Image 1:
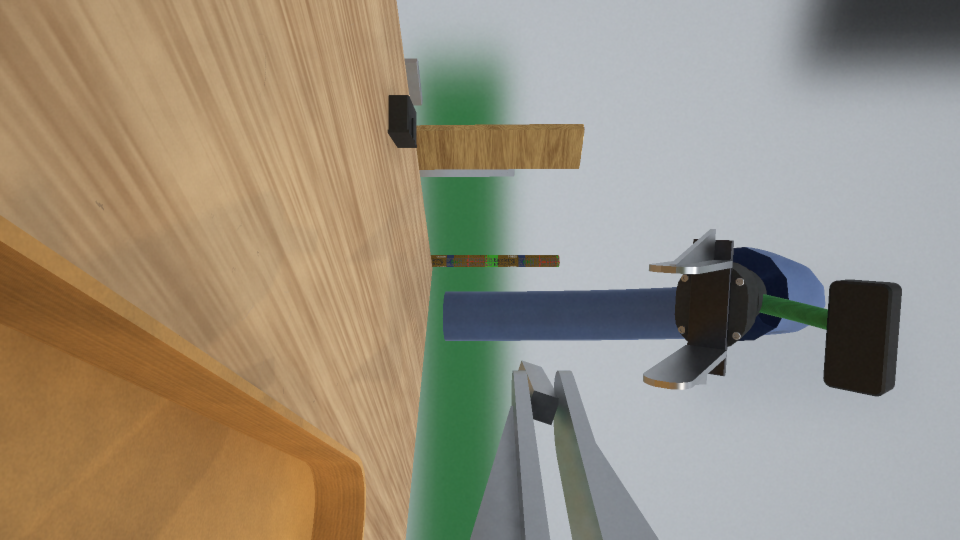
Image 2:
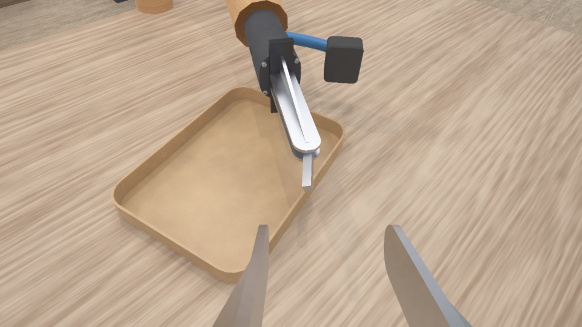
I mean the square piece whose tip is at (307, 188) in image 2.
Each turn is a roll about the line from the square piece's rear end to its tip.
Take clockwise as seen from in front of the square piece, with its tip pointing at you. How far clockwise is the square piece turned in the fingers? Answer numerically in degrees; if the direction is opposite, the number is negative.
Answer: -19

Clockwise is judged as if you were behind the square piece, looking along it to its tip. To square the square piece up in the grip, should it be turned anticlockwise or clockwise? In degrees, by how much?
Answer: 19° anticlockwise

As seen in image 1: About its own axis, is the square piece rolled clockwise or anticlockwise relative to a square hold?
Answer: clockwise

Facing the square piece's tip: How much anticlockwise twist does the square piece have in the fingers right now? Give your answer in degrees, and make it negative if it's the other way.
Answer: 19

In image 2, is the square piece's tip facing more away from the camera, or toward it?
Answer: toward
